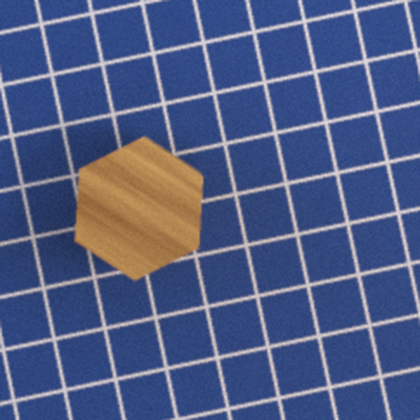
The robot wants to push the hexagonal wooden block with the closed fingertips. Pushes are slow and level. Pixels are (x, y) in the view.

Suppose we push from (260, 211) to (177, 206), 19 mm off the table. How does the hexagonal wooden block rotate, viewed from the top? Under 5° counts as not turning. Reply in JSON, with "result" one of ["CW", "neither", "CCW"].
{"result": "neither"}

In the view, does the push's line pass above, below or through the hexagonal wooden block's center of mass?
Through it
